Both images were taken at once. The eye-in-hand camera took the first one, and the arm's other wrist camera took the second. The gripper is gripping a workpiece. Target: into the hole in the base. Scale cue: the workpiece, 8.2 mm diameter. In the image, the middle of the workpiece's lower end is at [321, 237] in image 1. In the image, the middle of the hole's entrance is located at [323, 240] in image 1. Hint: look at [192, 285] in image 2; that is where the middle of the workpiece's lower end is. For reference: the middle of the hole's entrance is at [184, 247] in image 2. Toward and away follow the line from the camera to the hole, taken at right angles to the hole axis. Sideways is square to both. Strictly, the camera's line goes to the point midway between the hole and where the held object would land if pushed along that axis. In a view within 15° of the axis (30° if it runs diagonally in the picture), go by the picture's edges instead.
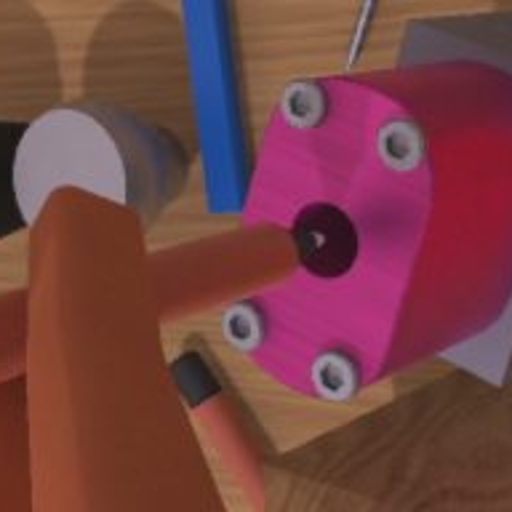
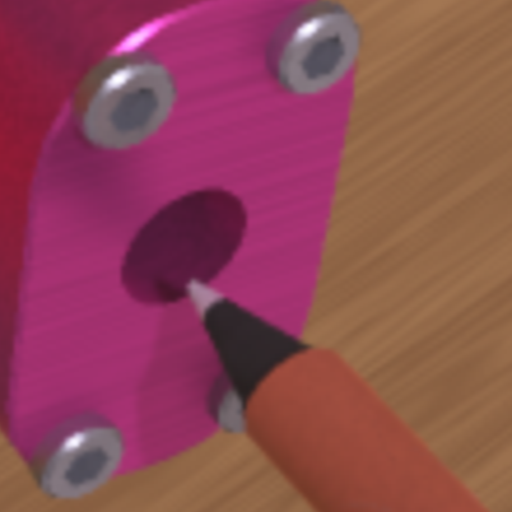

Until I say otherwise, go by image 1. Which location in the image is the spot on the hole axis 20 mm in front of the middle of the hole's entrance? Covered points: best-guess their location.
[242, 264]

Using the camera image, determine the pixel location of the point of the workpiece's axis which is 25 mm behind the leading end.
[213, 271]

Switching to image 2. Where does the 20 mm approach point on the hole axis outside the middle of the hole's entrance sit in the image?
[346, 426]

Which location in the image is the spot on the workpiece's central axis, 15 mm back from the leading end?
[314, 417]

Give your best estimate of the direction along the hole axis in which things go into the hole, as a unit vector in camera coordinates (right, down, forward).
[-0.64, -0.58, 0.50]

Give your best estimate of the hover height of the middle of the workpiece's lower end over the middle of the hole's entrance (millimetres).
2.6

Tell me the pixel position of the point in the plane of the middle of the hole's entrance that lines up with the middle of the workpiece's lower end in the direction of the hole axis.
[172, 263]

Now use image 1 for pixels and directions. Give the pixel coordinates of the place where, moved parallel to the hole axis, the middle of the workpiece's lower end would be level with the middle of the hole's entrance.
[331, 234]

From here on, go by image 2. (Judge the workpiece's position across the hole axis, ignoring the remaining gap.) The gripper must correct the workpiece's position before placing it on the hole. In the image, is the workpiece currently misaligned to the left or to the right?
To the left

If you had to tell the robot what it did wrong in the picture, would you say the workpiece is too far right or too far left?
I'd say it's too far left.

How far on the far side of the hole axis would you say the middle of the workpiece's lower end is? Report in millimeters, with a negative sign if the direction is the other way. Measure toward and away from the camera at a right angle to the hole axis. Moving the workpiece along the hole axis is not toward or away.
0.4

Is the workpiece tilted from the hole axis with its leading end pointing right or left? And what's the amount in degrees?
1° left

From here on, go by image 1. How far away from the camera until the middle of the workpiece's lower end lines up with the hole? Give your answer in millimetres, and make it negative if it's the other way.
1.4

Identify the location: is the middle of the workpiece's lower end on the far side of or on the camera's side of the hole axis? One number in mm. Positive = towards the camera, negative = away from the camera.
1.4
